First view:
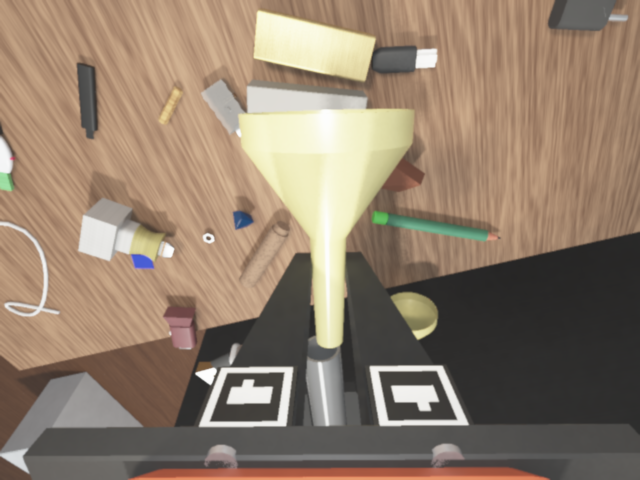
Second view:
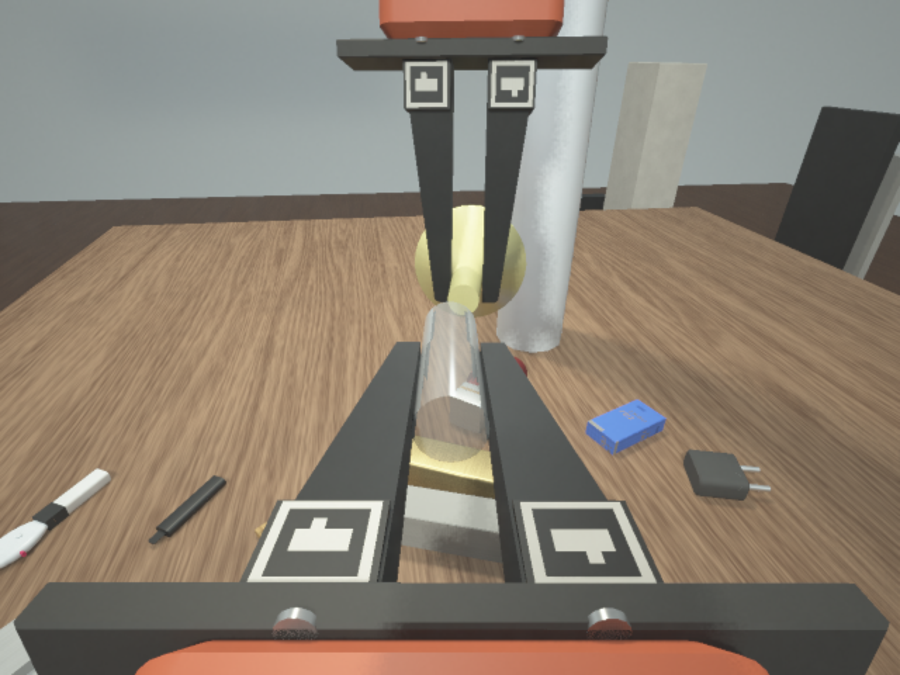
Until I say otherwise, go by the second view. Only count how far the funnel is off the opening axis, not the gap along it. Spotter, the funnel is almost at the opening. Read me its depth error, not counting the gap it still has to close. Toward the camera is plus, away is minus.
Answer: +5.8 mm
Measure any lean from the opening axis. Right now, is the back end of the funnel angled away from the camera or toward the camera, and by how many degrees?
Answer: Away from the camera, 5 degrees
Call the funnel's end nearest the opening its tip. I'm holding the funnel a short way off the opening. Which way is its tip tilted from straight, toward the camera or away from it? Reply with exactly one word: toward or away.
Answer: toward
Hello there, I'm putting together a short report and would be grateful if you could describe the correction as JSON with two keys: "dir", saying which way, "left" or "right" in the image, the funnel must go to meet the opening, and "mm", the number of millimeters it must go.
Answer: {"dir": "left", "mm": 5.0}
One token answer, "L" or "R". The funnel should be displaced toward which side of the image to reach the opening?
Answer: L
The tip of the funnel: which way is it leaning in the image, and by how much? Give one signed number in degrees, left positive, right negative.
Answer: 4°
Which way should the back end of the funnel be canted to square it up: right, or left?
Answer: It should be canted left.
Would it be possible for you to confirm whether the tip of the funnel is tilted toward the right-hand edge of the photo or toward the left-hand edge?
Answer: It is tilted toward the left-hand edge.
